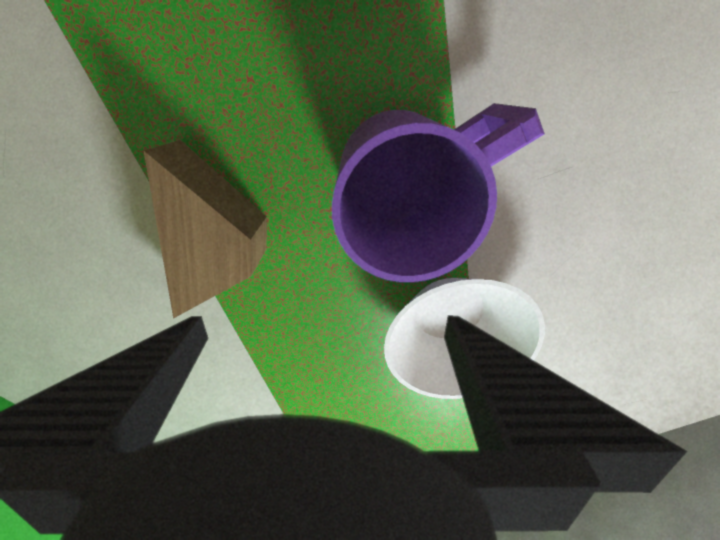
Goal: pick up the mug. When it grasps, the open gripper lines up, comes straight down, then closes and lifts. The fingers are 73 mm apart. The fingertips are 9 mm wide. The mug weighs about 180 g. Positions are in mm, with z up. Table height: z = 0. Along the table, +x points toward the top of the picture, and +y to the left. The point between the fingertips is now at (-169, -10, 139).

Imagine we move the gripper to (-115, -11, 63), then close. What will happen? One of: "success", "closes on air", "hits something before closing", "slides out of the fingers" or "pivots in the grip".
hits something before closing

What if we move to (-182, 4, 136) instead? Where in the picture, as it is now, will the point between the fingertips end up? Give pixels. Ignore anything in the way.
(287, 352)

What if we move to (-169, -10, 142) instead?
(324, 332)

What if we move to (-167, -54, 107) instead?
(447, 267)

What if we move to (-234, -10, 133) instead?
(335, 436)
